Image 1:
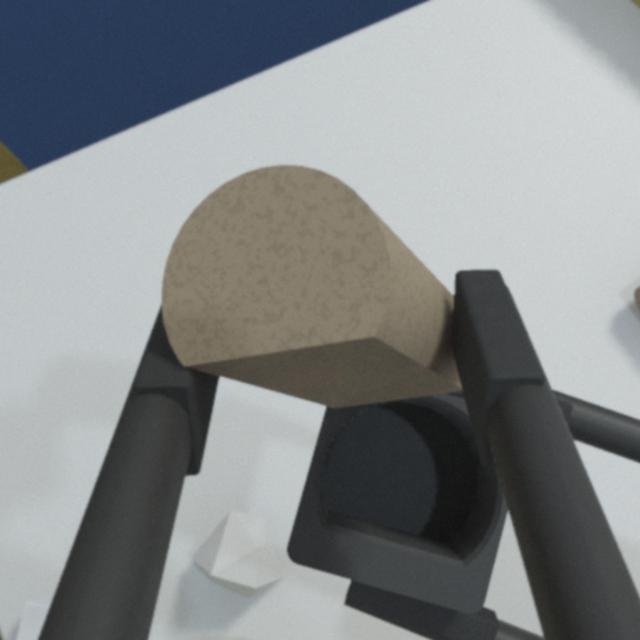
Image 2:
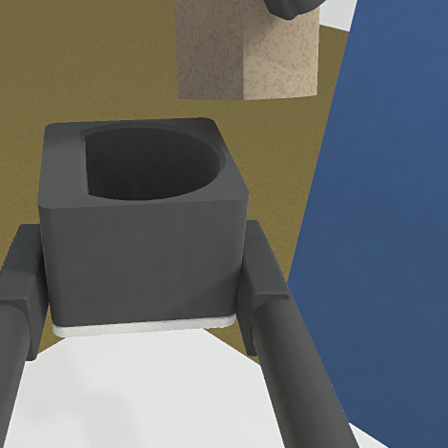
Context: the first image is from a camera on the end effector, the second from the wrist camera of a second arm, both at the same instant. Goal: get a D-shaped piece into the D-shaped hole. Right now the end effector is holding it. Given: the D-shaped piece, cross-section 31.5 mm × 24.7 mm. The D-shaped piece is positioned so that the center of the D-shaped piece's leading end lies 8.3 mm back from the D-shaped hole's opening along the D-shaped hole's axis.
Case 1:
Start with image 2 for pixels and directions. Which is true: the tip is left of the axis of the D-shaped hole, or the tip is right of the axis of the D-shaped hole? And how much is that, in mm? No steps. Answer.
21.9 mm right

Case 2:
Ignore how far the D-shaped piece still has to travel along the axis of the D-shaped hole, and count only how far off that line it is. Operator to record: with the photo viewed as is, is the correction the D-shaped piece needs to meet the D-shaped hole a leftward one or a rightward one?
Leftward

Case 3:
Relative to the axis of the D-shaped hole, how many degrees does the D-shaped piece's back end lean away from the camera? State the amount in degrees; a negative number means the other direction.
18

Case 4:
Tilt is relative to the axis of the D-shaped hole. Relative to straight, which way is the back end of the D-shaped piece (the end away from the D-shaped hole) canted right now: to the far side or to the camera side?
Far side

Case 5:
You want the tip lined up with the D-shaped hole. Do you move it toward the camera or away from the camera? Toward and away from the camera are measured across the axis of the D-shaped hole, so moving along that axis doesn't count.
Toward

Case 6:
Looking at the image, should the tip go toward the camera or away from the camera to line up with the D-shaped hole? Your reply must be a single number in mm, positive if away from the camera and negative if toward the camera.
-14.2

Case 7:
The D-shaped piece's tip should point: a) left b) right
a

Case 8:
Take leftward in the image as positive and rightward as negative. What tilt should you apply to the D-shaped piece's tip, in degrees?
4°

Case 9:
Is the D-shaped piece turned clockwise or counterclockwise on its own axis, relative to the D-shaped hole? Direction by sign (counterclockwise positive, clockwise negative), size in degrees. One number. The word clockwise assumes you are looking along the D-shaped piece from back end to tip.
22
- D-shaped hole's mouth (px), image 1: (408, 488)
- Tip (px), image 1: (393, 352)
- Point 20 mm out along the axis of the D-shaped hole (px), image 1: (416, 496)
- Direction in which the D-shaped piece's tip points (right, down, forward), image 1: [0.32, 0.18, 0.93]
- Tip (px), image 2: (242, 97)
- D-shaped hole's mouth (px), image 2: (137, 156)
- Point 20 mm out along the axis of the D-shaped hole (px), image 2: (136, 60)
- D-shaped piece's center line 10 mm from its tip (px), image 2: (242, 49)
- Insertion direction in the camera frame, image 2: [0.00, 0.82, 0.57]
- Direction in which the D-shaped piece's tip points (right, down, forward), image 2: [0.04, 0.96, 0.28]
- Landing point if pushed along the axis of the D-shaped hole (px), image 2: (238, 132)
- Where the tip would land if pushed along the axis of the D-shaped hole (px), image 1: (391, 356)

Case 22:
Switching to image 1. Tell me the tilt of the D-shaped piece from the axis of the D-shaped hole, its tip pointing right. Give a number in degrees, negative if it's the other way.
18

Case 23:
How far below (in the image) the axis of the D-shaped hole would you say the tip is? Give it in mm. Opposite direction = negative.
-25.9
